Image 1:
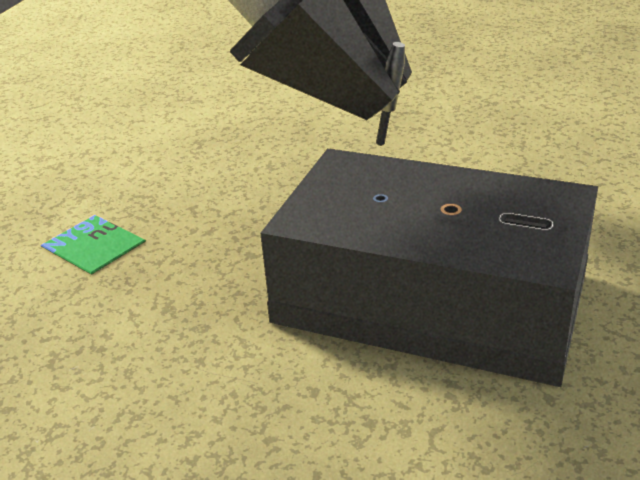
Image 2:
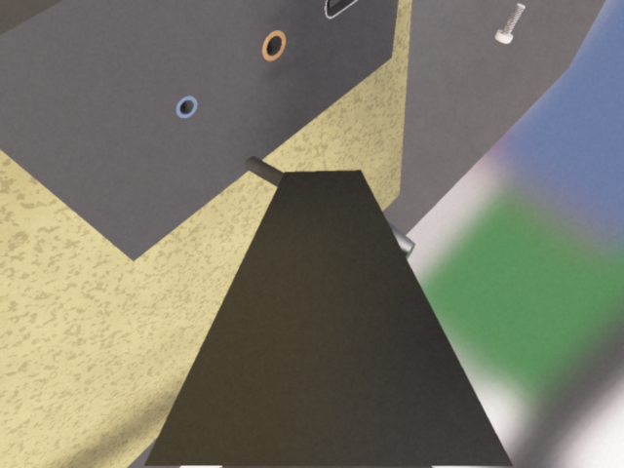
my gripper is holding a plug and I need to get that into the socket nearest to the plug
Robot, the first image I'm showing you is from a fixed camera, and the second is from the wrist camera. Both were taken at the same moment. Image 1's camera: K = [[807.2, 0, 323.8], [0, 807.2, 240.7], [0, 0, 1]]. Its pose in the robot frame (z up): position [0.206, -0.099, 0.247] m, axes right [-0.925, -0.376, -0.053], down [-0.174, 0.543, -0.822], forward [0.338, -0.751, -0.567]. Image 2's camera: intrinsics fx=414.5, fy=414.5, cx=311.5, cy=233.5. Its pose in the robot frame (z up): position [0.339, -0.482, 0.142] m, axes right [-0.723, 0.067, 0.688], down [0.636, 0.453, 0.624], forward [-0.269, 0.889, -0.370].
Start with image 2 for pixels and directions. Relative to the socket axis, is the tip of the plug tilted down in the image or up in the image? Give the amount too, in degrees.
down, 10 degrees

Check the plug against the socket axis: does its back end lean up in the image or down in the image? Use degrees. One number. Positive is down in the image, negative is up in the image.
-10

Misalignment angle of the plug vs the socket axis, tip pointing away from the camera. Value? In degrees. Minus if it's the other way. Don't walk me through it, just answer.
-1

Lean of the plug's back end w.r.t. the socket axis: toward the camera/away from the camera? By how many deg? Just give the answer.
away, 1 degree
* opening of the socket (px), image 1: [380, 198]
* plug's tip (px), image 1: [380, 144]
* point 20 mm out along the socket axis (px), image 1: [379, 159]
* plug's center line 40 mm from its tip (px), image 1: [396, 59]
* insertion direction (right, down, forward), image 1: [0.05, 0.82, 0.57]
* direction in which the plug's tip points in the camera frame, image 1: [-0.12, 0.80, 0.59]
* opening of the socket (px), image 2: [186, 107]
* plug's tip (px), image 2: [249, 162]
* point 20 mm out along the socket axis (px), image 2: [230, 146]
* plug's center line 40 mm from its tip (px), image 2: [383, 238]
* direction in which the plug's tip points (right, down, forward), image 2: [-0.80, -0.49, 0.35]
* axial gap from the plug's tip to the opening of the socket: 28 mm
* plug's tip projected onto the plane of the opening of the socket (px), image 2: [186, 106]
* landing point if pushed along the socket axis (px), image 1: [380, 198]

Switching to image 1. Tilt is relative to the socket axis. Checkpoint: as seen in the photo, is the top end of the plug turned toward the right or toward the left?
right

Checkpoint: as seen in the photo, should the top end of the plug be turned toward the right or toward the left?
left
